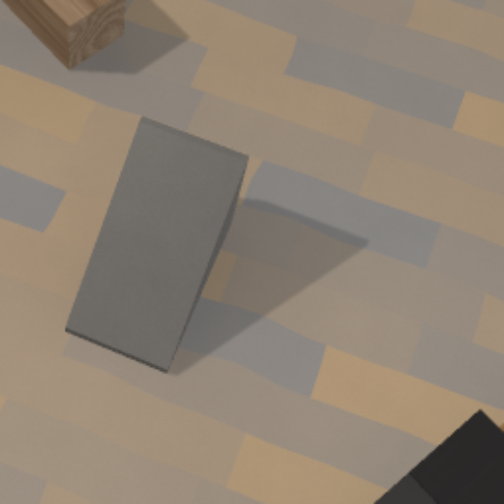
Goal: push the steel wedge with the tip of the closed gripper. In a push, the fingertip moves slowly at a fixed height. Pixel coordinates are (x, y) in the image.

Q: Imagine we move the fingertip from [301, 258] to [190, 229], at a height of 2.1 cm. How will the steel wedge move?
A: It slides along with almost no turn.
